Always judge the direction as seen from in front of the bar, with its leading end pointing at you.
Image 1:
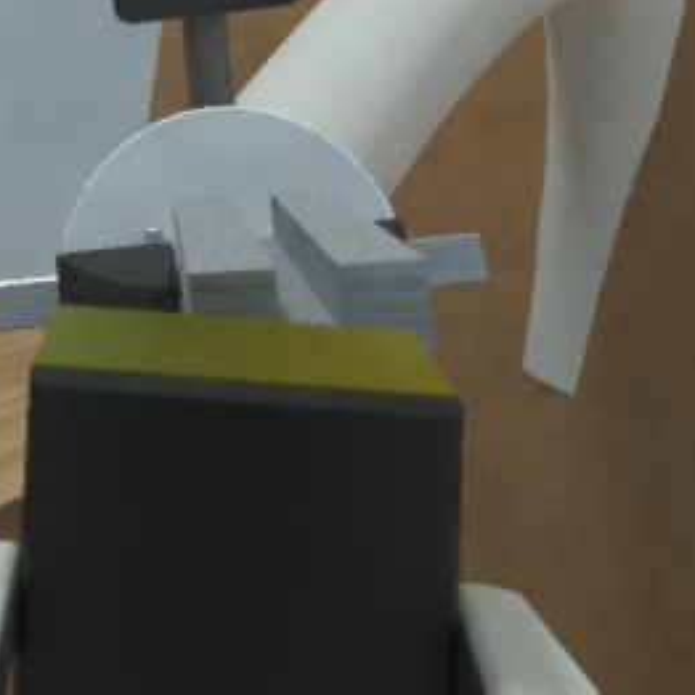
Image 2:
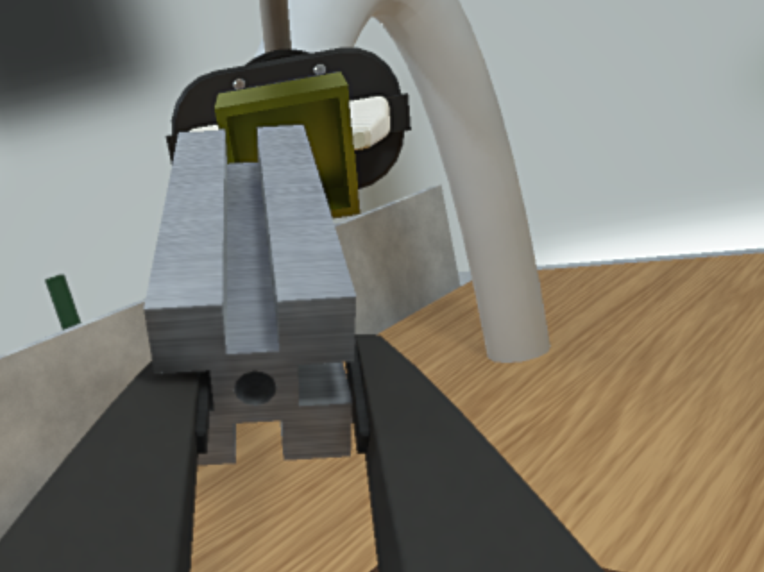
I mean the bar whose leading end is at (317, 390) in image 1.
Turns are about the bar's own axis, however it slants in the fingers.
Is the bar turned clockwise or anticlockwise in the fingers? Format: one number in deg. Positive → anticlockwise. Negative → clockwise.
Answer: -3
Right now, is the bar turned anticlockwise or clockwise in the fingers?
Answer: clockwise
